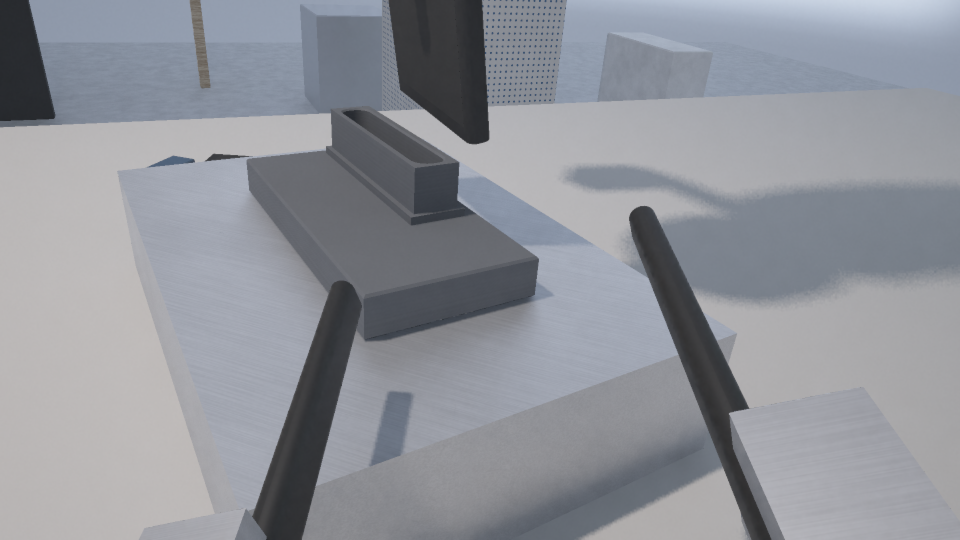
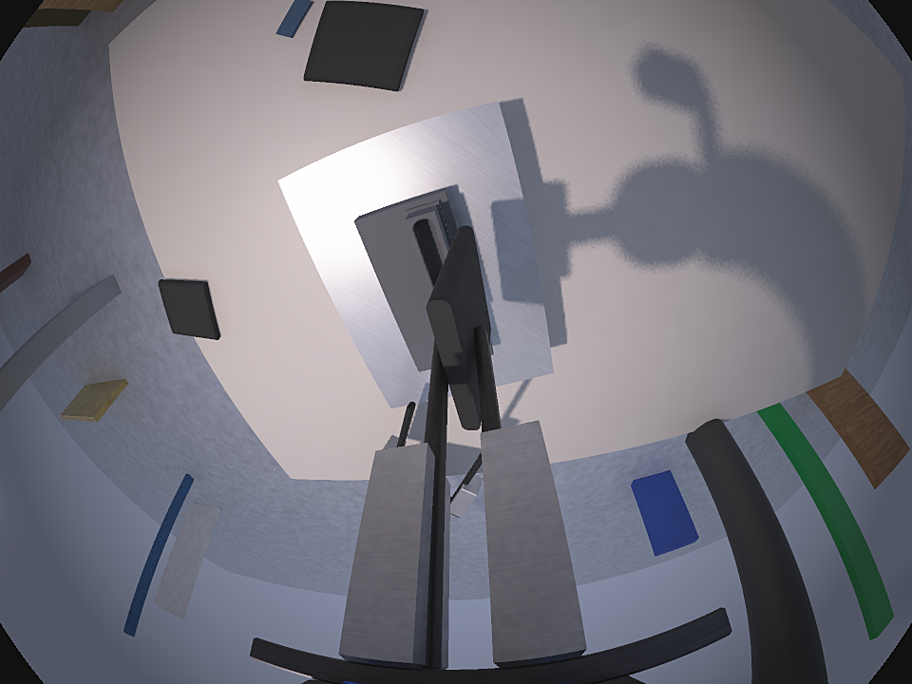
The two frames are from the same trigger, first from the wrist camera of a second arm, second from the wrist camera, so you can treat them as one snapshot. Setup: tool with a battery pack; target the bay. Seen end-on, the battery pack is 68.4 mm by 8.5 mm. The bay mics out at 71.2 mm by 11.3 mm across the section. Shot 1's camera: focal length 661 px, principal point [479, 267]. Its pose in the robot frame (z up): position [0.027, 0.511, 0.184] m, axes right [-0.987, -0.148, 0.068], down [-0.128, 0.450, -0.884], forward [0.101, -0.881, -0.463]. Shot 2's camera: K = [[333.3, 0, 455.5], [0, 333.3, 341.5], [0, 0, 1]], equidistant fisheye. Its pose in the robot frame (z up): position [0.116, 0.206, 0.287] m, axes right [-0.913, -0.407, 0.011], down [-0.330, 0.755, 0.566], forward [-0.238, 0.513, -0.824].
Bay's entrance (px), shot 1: [388, 132]
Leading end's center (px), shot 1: [440, 111]
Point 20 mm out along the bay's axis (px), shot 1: [388, 77]
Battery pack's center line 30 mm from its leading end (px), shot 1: [432, 28]
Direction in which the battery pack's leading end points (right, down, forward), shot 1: [0.06, 0.82, 0.57]
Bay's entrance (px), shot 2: [440, 278]
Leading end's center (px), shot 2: [475, 284]
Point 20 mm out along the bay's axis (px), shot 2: [439, 293]
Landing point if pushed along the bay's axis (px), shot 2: [474, 278]
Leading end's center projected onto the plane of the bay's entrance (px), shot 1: [439, 132]
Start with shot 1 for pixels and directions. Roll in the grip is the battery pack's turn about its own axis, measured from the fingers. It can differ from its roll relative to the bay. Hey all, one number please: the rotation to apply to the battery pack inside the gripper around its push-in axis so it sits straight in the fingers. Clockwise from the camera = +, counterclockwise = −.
-5°
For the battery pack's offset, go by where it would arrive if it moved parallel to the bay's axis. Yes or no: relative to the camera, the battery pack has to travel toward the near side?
Yes
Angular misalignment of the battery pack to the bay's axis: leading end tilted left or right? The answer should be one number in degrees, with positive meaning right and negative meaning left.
+8
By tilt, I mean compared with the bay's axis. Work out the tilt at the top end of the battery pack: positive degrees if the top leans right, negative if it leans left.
-8°
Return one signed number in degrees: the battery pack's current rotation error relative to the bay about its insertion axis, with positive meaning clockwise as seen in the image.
5
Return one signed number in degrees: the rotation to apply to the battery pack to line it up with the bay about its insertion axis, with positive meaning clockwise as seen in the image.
-5
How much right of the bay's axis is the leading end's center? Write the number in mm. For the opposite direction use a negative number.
+19.1
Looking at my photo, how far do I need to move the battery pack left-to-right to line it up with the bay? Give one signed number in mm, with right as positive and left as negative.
-19.1 mm
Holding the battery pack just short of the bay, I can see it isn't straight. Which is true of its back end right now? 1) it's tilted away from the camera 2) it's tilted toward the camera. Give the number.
2
